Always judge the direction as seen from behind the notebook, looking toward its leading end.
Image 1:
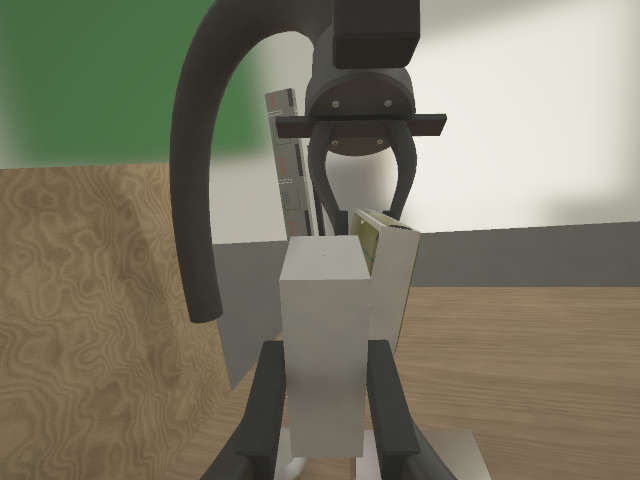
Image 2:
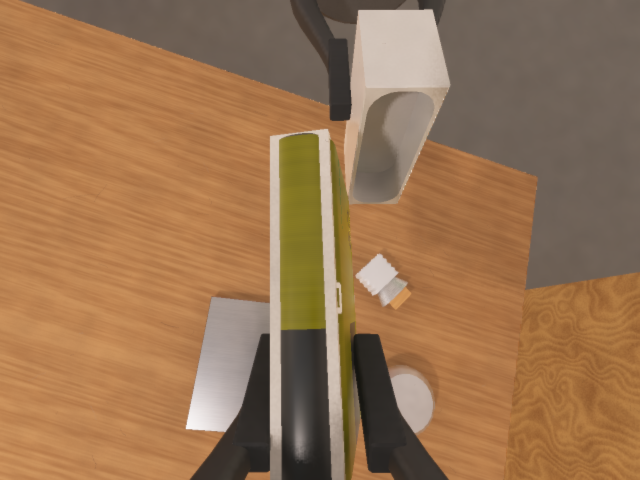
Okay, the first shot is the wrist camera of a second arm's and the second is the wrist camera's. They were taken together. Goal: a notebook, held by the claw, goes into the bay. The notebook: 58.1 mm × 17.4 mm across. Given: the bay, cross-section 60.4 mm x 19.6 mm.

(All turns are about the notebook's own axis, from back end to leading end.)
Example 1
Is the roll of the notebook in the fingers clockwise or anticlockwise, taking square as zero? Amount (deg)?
10° anticlockwise
